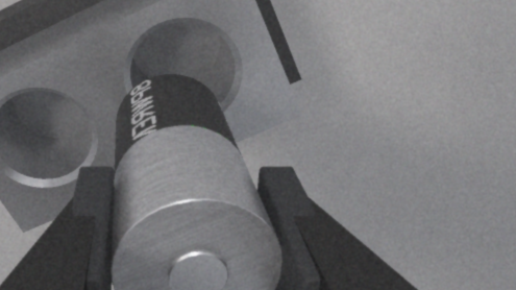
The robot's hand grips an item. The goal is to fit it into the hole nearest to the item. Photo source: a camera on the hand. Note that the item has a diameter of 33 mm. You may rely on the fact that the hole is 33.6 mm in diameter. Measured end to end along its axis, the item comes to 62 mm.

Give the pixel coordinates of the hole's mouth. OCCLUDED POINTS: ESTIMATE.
[183, 75]

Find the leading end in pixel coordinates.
[169, 123]

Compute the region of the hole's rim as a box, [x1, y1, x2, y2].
[130, 24, 236, 122]

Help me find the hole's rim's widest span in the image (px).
106

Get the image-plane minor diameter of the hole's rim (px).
98

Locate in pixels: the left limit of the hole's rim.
[131, 85]

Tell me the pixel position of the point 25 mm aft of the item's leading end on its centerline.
[177, 167]

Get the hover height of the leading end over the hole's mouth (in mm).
8.1

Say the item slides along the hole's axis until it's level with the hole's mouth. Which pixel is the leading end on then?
[167, 111]

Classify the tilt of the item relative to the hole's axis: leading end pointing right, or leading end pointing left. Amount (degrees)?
1° left

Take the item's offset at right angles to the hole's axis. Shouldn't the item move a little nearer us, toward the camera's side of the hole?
Yes

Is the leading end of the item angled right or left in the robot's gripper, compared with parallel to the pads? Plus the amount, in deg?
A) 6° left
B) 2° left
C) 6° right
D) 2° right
B
